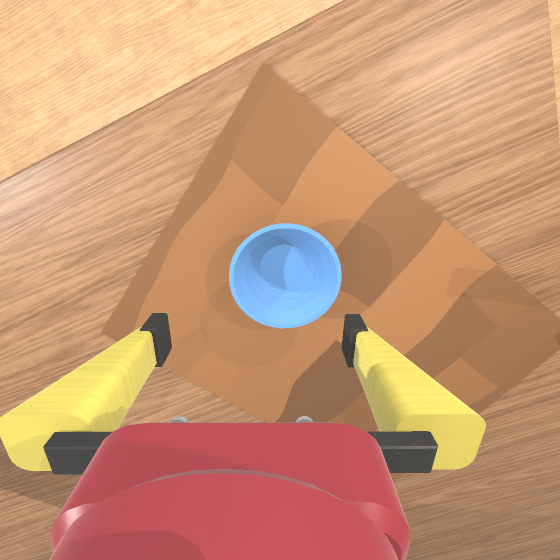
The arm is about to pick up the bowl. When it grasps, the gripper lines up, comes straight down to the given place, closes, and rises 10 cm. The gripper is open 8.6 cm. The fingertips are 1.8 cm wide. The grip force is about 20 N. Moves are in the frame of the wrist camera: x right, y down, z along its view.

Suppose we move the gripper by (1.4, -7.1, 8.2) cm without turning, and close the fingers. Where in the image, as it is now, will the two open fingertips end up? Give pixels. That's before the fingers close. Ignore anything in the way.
(227, 220) and (339, 221)

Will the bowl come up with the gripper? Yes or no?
No

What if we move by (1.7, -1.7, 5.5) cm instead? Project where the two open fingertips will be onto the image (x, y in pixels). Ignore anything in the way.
(224, 292) and (351, 292)

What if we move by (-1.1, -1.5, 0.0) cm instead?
(148, 301) and (321, 302)

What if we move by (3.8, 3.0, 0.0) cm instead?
(246, 391) and (418, 391)

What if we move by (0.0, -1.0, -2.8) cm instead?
(145, 317) and (356, 318)
